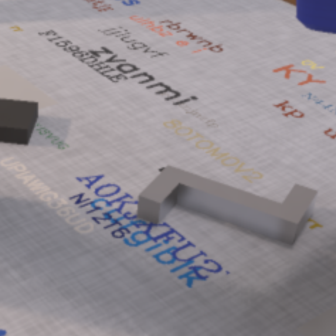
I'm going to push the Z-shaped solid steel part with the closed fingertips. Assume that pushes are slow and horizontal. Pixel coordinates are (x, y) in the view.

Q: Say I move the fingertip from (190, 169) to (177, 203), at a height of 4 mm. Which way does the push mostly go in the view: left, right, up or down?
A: down

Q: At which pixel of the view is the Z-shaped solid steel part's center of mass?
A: (227, 203)

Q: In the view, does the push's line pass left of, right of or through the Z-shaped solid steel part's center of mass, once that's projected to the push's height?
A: Left of it

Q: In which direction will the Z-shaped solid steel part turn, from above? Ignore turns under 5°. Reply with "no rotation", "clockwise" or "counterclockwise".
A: counterclockwise
